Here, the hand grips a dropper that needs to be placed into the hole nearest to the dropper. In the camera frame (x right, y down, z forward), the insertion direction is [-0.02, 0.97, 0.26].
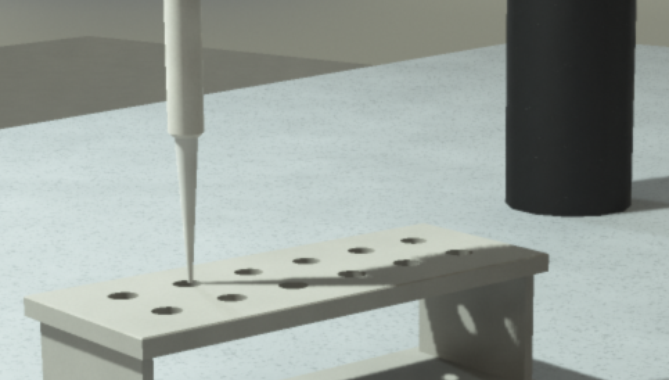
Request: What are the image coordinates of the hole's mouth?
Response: (187, 283)
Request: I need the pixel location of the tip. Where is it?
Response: (190, 282)
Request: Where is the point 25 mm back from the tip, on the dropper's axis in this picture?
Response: (187, 181)
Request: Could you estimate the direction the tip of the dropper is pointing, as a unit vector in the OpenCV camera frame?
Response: [-0.02, 0.97, 0.25]
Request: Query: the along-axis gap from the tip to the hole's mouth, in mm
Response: 0.2 mm
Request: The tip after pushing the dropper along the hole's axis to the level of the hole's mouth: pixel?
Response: (190, 283)
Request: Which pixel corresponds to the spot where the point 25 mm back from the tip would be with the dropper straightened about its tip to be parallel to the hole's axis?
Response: (187, 181)
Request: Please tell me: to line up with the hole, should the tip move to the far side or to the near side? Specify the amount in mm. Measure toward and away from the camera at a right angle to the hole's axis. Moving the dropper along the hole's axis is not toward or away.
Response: Near side, 0.3 mm
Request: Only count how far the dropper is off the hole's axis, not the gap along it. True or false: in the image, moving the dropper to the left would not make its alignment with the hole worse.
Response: True
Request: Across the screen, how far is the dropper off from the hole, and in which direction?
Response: 0.7 mm to the right
